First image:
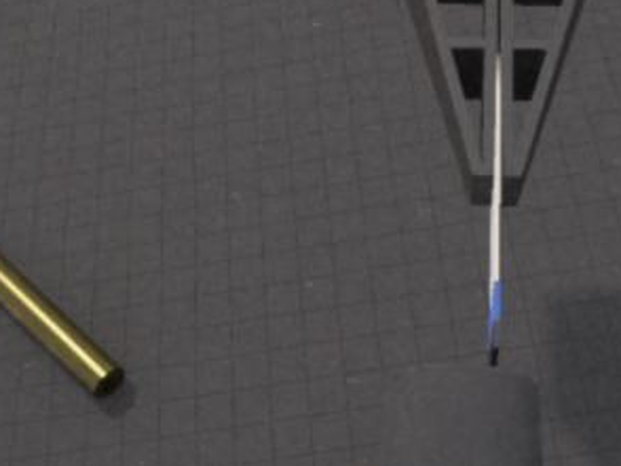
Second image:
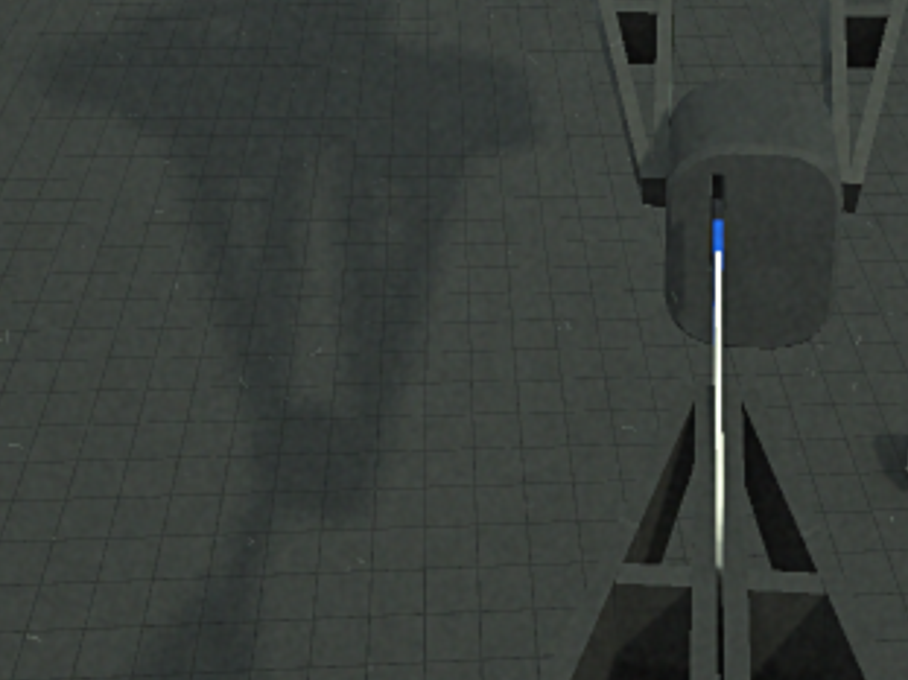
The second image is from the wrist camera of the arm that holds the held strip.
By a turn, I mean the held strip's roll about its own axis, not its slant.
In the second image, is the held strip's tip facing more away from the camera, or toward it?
away
